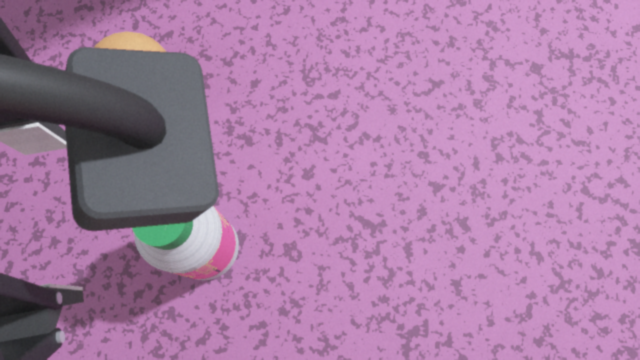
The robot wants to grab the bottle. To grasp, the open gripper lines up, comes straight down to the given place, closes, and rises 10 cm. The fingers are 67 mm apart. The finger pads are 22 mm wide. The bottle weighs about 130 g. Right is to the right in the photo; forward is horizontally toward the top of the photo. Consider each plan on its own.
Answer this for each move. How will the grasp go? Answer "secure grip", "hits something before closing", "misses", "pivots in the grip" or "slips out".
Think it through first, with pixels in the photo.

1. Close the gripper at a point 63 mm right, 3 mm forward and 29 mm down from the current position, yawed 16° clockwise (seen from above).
Open fingertips: (191, 287) and (210, 160)
Their height above the table: 118 mm
Way in: clear.
The fingers overlap it by 4 mm from their tips.
They meet a corner or a slope.
That's too steep for friction to hold.
Answer: slips out

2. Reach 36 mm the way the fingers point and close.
Open fingertips: (79, 170) and (89, 294)
Their height above the table: 111 mm
Way in: clear.
Between the pads: nothing. They close 17 mm to the side of it.
Answer: misses

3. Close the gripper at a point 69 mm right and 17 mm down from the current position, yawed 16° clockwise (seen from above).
Open fingertips: (198, 292) and (217, 159)
Their height above the table: 130 mm
Way in: clear.
Between the pads: nothing. They close 32 mm short of it.
Answer: misses

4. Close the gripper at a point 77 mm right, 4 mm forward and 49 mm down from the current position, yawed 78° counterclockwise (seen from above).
Open fingertips: (173, 225) and (294, 228)
Their height above the table: 98 mm
Way in: a finger hits the bottle at (159, 238).
Answer: hits something before closing
